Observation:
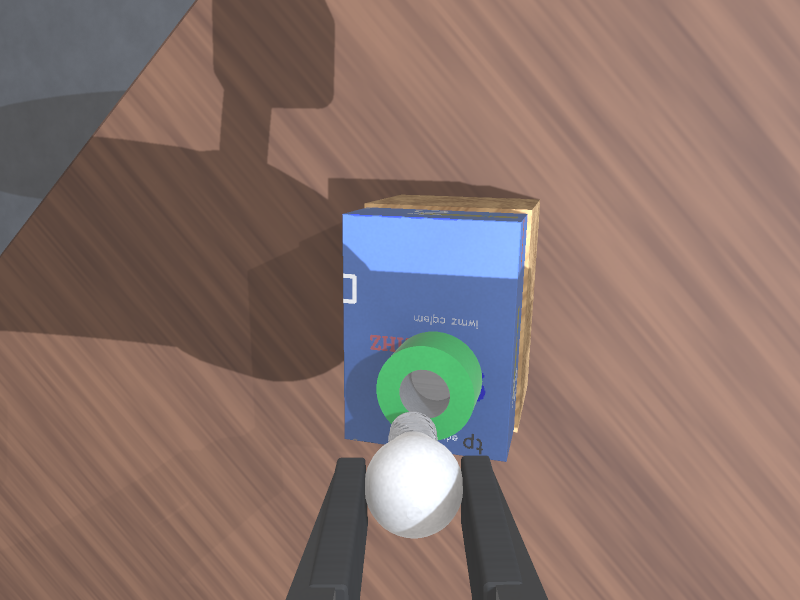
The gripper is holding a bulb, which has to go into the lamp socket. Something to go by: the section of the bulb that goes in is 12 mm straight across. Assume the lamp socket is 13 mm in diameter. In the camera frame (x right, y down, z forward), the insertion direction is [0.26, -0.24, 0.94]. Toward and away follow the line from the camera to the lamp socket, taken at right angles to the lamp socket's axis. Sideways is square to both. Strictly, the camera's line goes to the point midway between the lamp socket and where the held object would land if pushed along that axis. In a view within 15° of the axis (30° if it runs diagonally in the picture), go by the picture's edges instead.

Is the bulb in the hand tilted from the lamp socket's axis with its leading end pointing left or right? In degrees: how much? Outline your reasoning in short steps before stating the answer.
Leading end at (412, 432)
30 mm back along its center line: (414, 498)
If it were straight, that would be at (375, 496)
The difference has a component of 34.1 px right
At about 5.01 px/mm, that's 34.1 / 5.01 = 6.8 mm
Its rear end leans asin(6.8 / 30) = 13° that way, so its leading end points left
So: left, 13 degrees
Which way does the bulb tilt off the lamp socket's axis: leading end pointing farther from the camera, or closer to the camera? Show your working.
Leading end at (412, 432)
30 mm back along its center line: (414, 498)
If it were straight, that would be at (375, 496)
The difference has a component of 15.9 px closer to the camera
At about 4.21 px/mm, that's 15.9 / 4.21 = 3.8 mm
Its rear end leans asin(3.8 / 30) = 7° that way, so its leading end points farther from the camera
So: farther
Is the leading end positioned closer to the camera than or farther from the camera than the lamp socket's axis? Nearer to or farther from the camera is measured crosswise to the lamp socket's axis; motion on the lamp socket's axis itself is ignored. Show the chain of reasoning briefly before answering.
Leading end at (412, 432), lamp socket at (424, 394)
Gap along the axis ≈ 3.4 mm
Pushed straight in, it lands at (416, 426)
Its miss has a component of 31.7 px farther from the camera
Scale that way ≈ 3.56 px/mm
Offset = 31.7 / 3.56 = 8.9 mm
So: farther
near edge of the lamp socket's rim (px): (436, 373)
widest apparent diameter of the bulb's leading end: 46 px
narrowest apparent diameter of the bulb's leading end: 42 px
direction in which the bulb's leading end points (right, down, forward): [0.00, -0.24, 0.97]
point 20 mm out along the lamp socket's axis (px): (403, 428)
